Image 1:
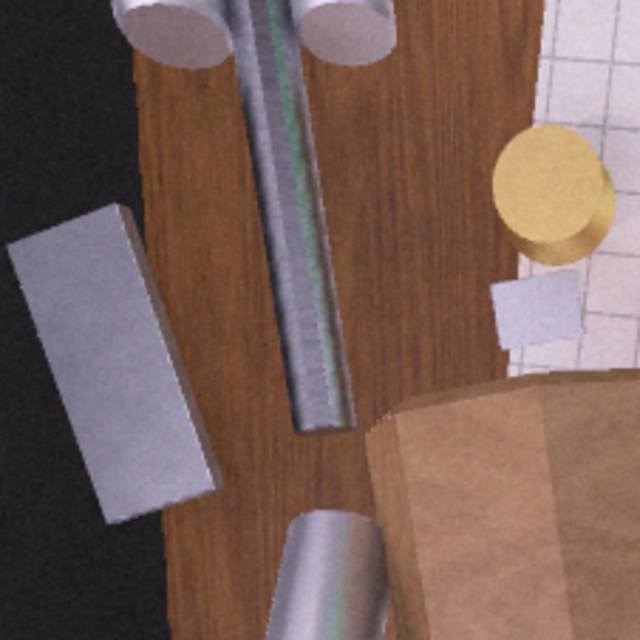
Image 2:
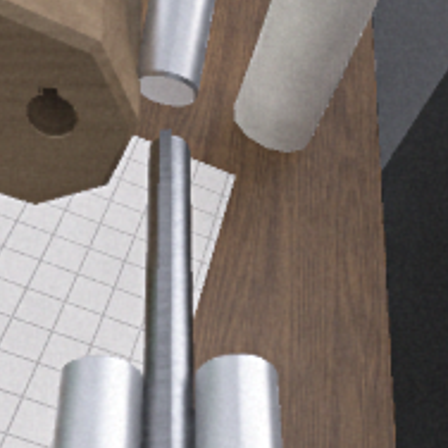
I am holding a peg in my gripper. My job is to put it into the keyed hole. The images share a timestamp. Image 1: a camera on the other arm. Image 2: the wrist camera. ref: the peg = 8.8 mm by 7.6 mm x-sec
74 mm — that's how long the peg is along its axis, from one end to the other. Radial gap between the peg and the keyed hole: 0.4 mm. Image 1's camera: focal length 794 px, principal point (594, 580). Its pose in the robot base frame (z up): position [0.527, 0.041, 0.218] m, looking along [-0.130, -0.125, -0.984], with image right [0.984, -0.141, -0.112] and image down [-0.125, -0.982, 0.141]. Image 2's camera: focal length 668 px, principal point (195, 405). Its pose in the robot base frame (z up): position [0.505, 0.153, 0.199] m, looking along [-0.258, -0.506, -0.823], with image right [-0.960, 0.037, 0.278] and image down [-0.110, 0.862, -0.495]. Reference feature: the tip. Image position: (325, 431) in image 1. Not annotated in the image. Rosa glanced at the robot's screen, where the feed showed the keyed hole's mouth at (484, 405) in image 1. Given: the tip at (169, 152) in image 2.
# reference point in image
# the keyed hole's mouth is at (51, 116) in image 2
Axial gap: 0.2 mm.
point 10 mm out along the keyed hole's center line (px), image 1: (472, 320)
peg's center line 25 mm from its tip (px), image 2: (169, 259)
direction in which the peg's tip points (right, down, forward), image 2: [-0.02, -0.88, 0.48]
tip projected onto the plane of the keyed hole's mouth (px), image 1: (326, 432)
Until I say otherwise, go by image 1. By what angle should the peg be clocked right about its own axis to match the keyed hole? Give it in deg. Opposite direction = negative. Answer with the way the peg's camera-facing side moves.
-10.6
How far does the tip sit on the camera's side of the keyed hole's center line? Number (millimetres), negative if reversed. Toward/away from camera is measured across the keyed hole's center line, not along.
-9
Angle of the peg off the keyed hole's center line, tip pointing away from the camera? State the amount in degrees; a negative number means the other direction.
0.2
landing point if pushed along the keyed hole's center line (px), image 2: (169, 151)
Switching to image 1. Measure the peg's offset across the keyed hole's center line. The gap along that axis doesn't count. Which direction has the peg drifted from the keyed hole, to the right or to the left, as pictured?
It has drifted to the left.
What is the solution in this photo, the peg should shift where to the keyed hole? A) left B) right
B
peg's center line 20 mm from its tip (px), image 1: (300, 269)
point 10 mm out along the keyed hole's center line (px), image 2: (47, 158)
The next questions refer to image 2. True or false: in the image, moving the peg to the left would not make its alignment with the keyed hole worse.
True
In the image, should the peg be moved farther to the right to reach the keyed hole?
No
